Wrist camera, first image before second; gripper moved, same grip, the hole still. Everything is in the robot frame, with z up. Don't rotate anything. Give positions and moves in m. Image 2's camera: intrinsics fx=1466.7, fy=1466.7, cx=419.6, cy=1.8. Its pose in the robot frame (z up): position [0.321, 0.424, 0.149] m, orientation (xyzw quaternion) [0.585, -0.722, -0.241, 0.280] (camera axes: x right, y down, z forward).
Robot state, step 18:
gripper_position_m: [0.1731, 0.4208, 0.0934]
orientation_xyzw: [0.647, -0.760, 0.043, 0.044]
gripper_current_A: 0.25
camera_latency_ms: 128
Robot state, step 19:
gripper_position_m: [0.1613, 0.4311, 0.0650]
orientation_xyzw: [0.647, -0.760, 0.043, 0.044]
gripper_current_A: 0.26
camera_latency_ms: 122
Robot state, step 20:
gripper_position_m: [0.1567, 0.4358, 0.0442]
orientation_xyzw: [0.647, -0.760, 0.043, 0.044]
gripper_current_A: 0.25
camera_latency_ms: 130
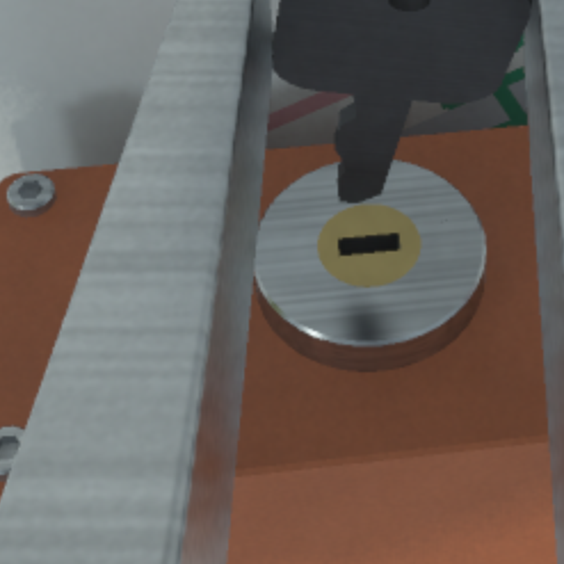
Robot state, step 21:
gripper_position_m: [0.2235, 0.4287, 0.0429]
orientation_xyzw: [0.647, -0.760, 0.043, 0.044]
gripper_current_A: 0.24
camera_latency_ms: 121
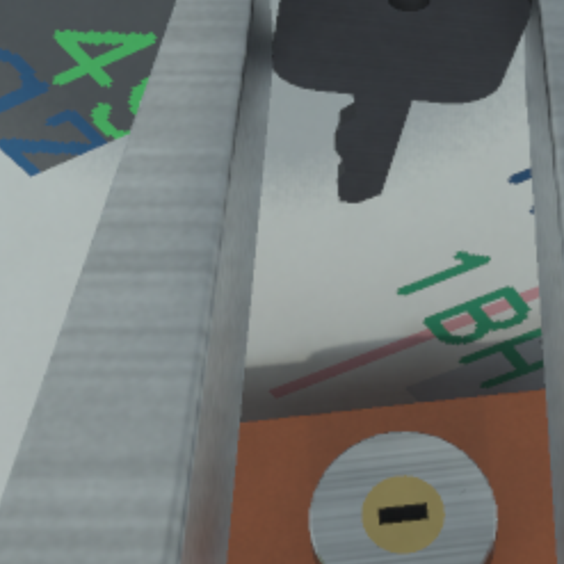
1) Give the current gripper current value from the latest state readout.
0.24 A
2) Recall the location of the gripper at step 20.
[0.1567, 0.4358, 0.0442]
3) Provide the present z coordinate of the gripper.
0.0429
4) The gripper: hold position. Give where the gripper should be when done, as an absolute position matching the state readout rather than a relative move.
[0.2235, 0.4287, 0.0429]
